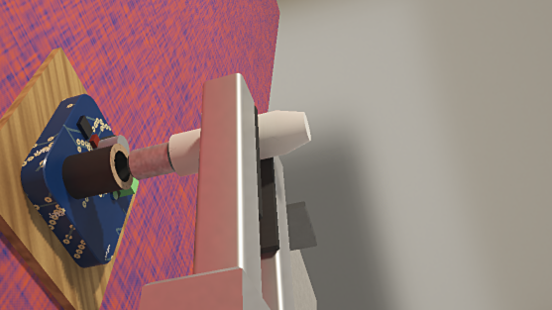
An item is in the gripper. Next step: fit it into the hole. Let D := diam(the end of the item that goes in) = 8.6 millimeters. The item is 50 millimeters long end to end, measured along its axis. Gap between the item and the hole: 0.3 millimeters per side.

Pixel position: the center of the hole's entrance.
(122, 166)

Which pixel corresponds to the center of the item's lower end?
(131, 166)

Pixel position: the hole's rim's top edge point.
(118, 150)

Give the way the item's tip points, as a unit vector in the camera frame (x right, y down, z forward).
[-0.95, 0.22, 0.22]

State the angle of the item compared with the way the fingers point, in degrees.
89

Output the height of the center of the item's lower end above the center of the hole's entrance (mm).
2.6

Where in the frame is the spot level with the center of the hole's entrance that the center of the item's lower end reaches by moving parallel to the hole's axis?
(123, 168)

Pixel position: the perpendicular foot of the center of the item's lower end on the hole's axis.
(130, 164)

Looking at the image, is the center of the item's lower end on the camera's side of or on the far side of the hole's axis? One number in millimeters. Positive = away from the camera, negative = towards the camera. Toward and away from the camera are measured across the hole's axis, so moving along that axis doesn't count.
0.6
